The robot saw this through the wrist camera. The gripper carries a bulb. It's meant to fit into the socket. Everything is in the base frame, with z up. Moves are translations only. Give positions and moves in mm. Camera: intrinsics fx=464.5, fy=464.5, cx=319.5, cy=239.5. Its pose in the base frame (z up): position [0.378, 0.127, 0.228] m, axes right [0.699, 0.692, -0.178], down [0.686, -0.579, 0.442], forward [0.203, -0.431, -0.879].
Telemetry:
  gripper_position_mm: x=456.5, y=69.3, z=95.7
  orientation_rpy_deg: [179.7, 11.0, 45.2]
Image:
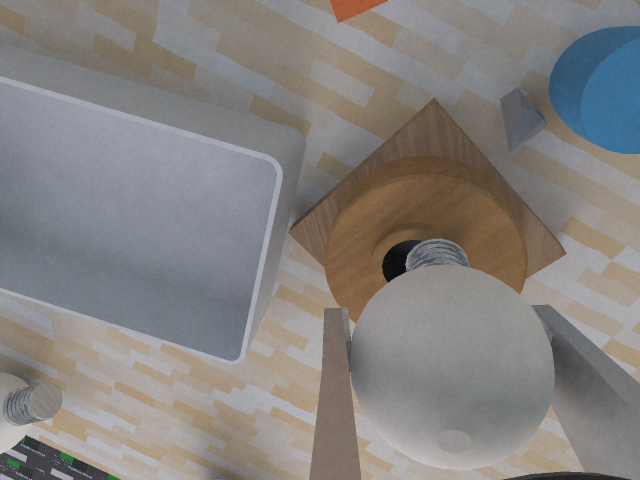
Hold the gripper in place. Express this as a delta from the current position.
x=0.0, y=0.0, z=0.0

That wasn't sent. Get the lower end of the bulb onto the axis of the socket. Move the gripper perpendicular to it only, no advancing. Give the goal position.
x=454.3, y=58.6, z=95.7
